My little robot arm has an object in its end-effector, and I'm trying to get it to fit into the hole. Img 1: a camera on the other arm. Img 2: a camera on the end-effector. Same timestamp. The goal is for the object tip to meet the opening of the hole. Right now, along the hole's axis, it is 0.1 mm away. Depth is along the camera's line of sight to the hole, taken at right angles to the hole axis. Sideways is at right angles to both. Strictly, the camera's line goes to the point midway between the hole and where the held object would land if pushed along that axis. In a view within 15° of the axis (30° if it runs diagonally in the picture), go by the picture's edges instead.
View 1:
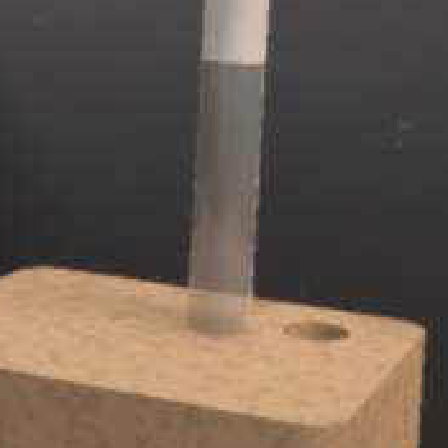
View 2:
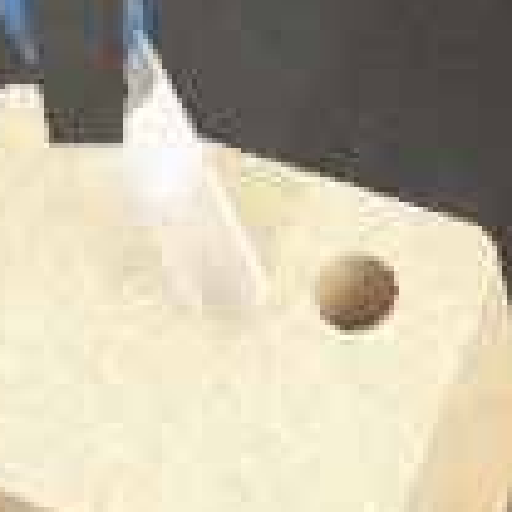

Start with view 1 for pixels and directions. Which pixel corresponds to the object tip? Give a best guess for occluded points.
(218, 327)
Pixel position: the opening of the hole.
(316, 331)
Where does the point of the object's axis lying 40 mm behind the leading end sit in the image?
(233, 49)
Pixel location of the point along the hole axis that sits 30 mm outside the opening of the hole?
(328, 125)
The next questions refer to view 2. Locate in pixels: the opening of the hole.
(355, 292)
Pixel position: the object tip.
(234, 301)
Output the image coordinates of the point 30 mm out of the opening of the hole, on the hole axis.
(312, 185)
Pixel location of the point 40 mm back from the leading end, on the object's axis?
(155, 156)
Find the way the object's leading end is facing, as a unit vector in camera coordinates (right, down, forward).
[0.23, 0.46, 0.86]
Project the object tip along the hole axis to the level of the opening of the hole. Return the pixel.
(235, 301)
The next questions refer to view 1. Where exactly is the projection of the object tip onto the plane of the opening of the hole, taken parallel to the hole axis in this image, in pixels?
(218, 328)
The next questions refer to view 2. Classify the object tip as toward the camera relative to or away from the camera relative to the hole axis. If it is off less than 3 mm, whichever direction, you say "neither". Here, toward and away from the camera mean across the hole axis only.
Away
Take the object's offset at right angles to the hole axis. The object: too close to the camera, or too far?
Too far
